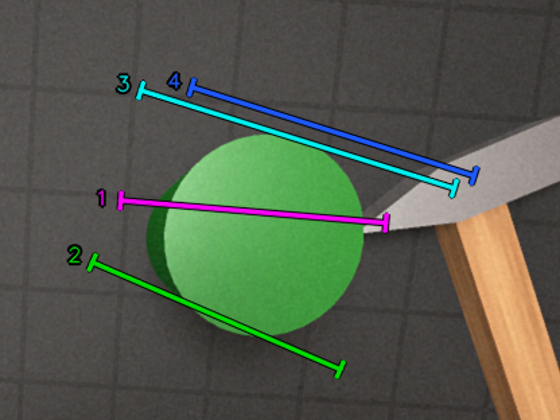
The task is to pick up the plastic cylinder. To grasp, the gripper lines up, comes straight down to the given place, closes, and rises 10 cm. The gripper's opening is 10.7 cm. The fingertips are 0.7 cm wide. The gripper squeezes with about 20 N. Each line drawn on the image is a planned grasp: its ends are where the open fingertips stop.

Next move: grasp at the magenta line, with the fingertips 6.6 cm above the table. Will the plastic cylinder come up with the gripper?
Yes
